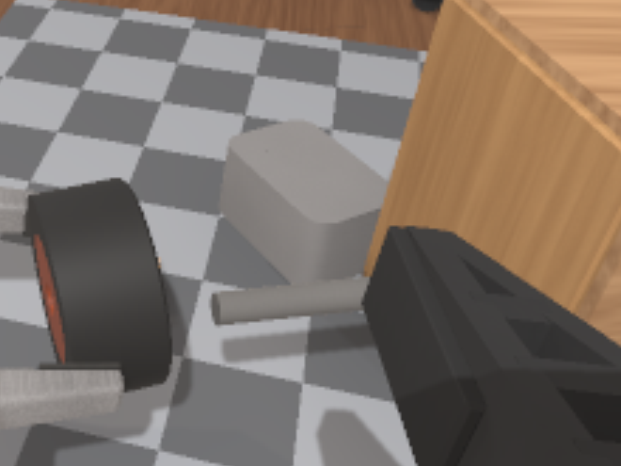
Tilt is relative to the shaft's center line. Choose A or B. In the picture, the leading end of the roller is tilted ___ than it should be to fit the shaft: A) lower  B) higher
B
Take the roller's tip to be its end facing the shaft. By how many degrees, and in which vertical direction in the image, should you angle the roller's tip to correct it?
6.5° down
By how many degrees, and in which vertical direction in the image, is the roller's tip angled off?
6.5° up
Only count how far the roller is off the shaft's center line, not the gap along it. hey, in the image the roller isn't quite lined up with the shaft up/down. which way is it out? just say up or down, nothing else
up
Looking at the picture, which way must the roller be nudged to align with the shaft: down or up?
Down
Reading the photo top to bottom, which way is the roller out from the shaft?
Toward the top
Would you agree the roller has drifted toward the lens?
No
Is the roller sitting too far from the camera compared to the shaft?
Yes
